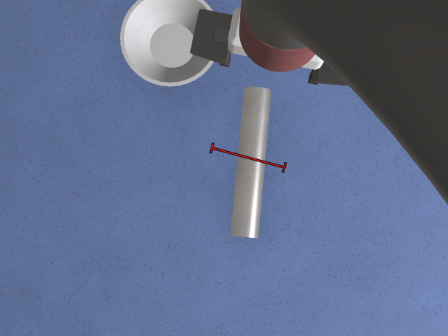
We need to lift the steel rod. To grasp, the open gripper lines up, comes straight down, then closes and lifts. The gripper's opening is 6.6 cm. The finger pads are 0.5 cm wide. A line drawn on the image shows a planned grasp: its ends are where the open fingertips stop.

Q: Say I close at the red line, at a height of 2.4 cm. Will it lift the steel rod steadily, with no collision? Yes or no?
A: No
